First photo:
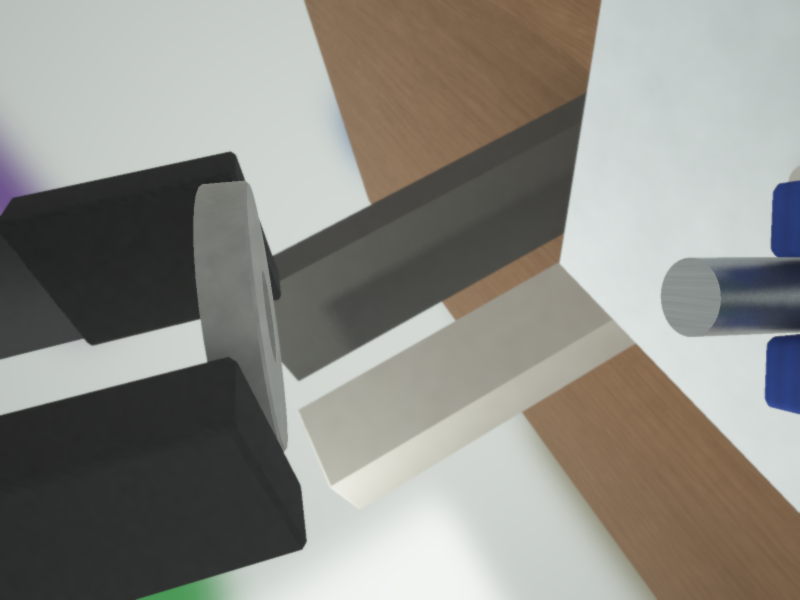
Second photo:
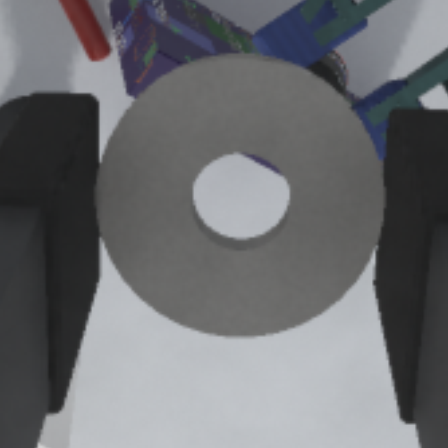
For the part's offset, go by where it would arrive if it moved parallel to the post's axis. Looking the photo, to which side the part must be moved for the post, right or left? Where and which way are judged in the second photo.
Right
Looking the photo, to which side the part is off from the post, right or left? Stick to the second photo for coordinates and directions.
Left
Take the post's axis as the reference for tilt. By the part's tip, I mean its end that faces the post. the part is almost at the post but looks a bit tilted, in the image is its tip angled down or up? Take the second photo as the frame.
its tip is angled up.
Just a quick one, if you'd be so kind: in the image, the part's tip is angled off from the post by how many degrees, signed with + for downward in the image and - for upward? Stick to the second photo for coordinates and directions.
-5°
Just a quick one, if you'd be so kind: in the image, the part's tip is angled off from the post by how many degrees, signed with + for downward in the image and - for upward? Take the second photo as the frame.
-5°
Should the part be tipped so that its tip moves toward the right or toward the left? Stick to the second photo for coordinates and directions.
Its tip should move toward the right.
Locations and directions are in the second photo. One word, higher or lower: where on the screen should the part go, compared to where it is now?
higher
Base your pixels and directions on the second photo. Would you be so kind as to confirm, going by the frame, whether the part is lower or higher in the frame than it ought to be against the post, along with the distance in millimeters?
Lower, 3.1 mm
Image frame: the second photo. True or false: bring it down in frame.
False
